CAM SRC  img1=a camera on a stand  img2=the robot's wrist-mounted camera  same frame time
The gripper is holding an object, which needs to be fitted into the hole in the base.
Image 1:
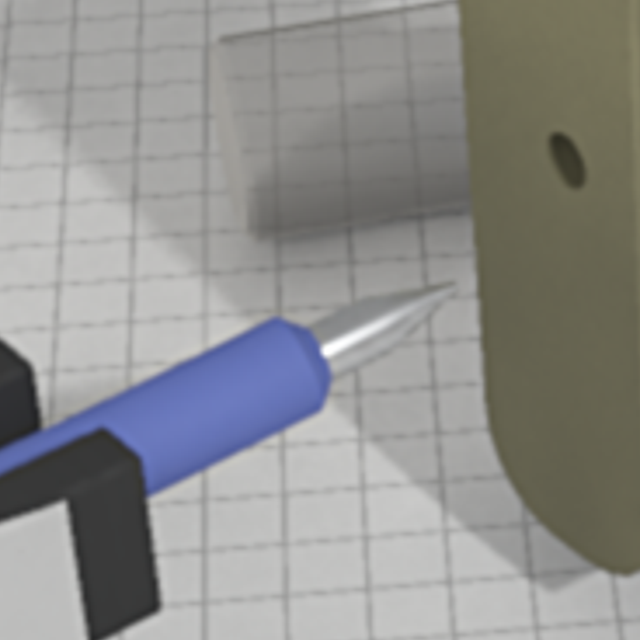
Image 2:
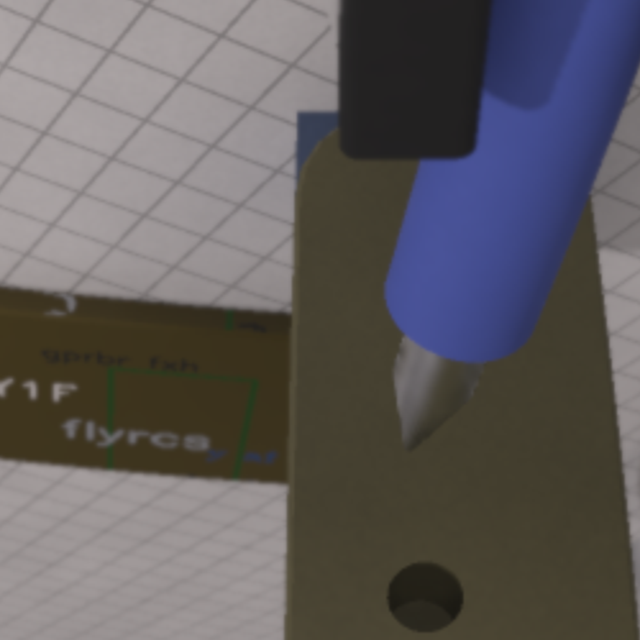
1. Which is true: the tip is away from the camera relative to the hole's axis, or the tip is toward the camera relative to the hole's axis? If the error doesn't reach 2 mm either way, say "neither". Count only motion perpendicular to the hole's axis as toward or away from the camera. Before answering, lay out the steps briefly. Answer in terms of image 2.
Image 2: tip at [409, 446], hole at [425, 596]
Image 1: tip at [456, 285], hole at [566, 161]
Let g be the gap along the axis, d the offset away from image 2's camera, and s the offset to the right in image 2
s ≈ -2.4 mm
In image 2 it looks 10.3 mm out along the axis: 0.31 g + 0.95 d + 0.03 s = 10.3
In image 1 it looks 13.8 mm out along the axis: 0.87 g + 0.36 d + 0.34 s = 13.8
Solving: g = 14.2 mm, d = 6.3 mm
=> Away
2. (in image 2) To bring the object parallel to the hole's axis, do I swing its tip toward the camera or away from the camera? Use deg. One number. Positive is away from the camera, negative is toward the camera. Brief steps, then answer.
Tip at [409, 446]
30 mm back along its center line: [517, 138]
If it were straight, that would be at [428, 205]
The difference has a component of 84.6 px away from the camera
At about 15.4 px/mm, that's 84.6 / 15.4 = 5.5 mm
Its tail end leans asin(5.5 / 30) = 11° that way, so its tip points toward the camera
=> 11
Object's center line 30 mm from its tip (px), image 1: [160, 432]
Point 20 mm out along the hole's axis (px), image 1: [389, 243]
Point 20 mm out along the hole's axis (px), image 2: [439, 501]
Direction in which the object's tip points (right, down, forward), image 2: [-0.16, 0.78, 0.61]
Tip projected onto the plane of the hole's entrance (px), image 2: [403, 519]
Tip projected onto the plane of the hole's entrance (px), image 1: [579, 226]
